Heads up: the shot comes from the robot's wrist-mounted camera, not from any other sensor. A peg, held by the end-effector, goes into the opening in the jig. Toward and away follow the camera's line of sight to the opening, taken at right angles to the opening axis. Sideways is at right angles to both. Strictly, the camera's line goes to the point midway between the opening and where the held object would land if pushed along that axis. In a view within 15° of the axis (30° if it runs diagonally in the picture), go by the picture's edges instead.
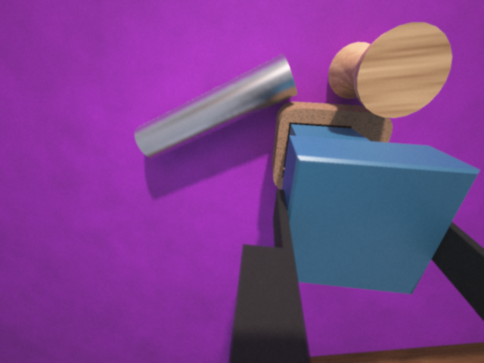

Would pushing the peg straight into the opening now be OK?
Yes. It's lined up and straight, so slide it straight in.
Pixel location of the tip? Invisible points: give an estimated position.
[315, 154]
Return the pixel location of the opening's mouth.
[314, 153]
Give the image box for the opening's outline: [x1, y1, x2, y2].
[282, 122, 351, 181]
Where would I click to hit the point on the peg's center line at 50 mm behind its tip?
[335, 189]
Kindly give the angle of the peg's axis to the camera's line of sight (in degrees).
23°
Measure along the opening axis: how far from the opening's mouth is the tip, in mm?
2.1 mm
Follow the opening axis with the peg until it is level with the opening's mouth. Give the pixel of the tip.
[314, 153]
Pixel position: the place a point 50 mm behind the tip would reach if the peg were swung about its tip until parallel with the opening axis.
[335, 189]
